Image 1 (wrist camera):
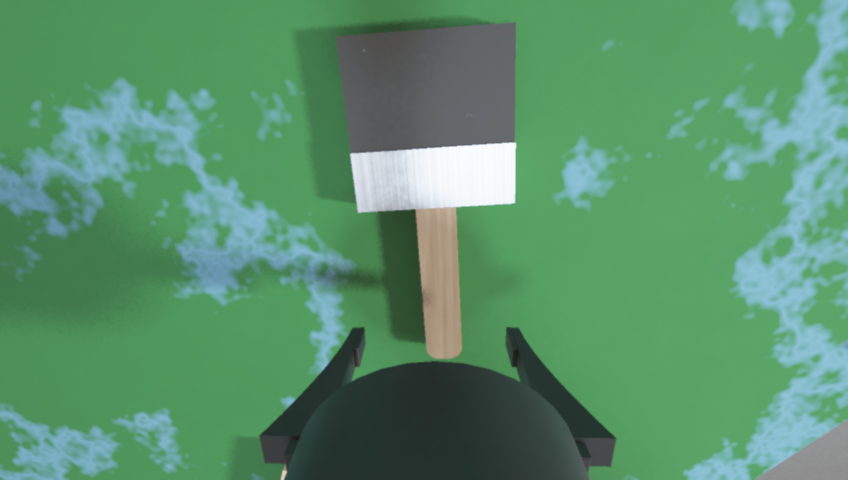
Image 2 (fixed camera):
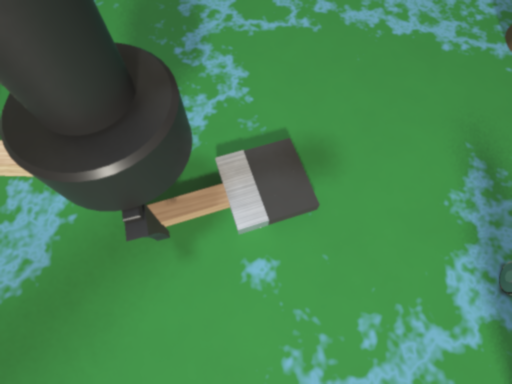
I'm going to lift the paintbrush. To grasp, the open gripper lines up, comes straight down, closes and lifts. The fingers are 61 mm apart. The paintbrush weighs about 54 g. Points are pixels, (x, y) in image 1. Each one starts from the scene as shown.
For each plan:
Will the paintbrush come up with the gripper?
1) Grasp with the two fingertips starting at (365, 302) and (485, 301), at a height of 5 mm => Yes.
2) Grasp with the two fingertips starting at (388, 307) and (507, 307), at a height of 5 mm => Yes.
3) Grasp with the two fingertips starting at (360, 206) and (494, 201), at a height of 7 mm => No.
